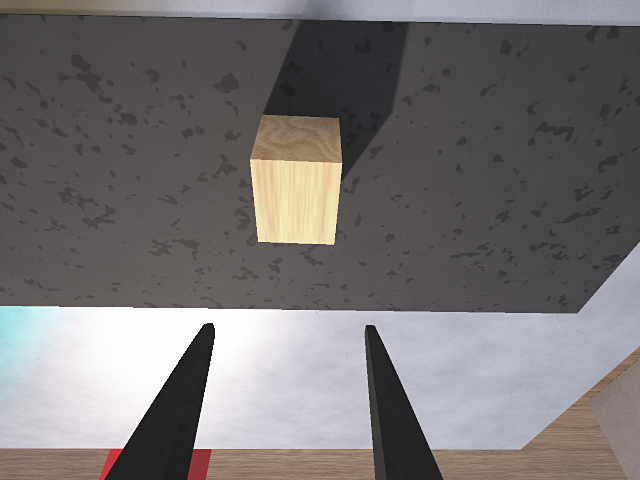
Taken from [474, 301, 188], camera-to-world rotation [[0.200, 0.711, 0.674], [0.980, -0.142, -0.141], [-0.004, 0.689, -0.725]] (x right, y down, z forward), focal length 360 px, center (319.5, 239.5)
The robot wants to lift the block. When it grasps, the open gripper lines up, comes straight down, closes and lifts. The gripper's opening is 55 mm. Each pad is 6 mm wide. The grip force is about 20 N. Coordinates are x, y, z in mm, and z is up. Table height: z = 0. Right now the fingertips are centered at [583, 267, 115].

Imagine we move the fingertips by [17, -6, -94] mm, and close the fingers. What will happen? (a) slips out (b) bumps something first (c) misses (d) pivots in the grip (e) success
e

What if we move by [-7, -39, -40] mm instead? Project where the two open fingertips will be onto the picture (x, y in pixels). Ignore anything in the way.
[145, 250] and [268, 252]

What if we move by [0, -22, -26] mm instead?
[179, 279] and [308, 281]
